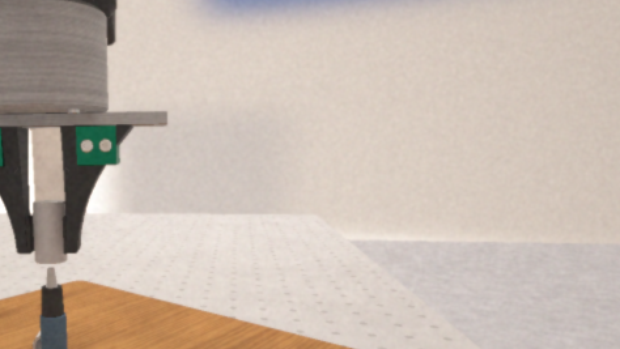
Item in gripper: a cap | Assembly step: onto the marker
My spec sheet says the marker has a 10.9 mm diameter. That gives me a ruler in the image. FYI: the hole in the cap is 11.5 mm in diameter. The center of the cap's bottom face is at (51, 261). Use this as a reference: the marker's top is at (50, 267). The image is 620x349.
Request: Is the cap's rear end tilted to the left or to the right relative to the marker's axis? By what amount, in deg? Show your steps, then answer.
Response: Lower end at (51, 261)
20 mm back along its center line: (49, 219)
If it were straight, that would be at (49, 219)
The difference has a component of 0.1 px to the left
At about 2.17 px/mm, that's 0.1 / 2.17 = 0.0 mm
Its rear end leans asin(0.0 / 20) = 0° that way
=> 0°
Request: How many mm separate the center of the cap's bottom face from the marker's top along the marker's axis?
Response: 2.8 mm
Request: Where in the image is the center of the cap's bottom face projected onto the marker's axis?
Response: (50, 262)
